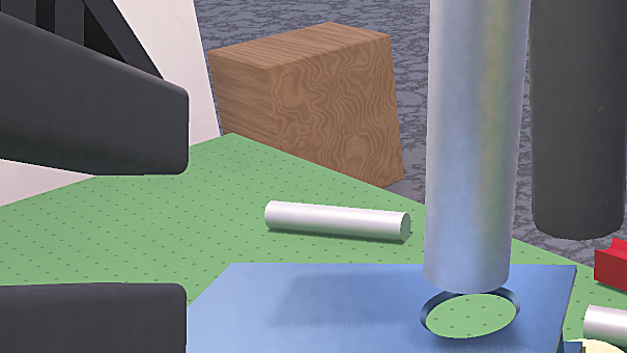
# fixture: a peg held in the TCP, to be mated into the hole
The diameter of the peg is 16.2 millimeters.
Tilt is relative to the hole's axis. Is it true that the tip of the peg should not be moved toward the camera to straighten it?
No

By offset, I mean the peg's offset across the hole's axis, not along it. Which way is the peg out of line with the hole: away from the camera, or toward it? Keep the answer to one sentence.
It is out of line away from the camera.

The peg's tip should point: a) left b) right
b

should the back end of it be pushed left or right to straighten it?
left
